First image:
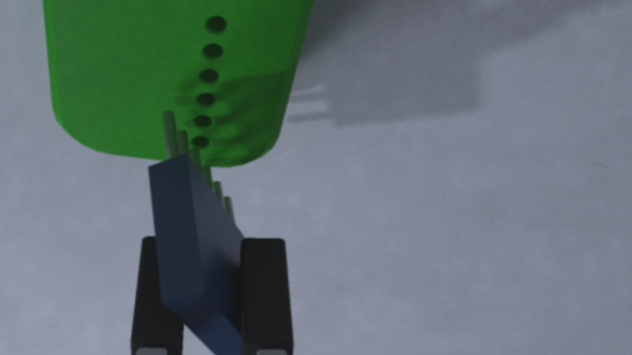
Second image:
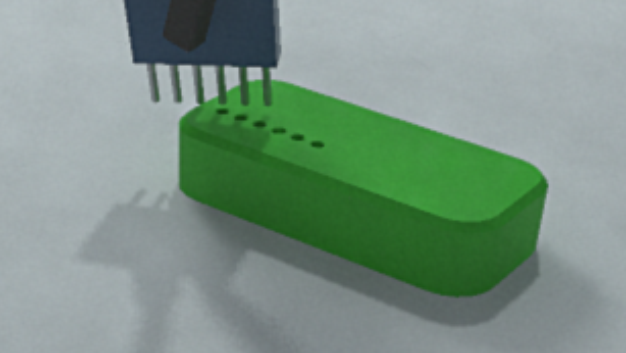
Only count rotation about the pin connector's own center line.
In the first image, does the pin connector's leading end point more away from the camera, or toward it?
Away
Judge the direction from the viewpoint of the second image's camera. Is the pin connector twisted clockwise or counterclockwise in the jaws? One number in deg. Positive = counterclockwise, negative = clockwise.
22
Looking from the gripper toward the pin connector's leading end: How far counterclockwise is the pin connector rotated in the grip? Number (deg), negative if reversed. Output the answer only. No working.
22
